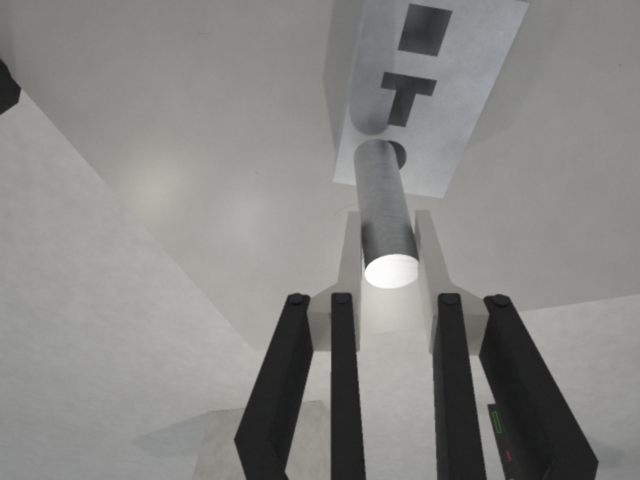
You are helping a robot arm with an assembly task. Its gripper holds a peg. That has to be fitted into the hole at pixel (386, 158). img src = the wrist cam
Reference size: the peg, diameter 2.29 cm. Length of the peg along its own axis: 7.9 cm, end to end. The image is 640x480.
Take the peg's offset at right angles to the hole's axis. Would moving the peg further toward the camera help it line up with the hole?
No

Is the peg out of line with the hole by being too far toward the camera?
Yes

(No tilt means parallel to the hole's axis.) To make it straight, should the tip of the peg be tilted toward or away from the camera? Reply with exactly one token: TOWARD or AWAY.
AWAY

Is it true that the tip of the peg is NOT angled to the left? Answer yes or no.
no

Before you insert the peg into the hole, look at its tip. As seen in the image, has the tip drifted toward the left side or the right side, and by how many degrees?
The left side, 2.9 degrees

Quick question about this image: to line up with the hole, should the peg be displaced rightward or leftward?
It should be displaced rightward.

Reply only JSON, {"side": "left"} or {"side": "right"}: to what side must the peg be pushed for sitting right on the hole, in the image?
{"side": "right"}

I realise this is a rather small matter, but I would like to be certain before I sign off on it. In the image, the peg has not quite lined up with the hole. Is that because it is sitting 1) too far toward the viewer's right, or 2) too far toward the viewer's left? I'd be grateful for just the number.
2
